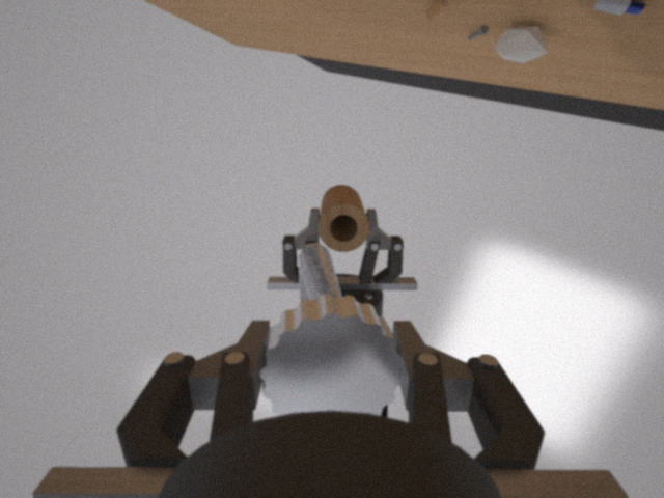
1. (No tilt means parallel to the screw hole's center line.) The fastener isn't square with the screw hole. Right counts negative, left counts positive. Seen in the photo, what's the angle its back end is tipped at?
-6°
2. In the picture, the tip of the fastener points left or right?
left
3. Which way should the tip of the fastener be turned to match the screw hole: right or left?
Right
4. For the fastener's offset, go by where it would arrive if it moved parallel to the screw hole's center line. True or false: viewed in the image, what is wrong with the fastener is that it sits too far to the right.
False
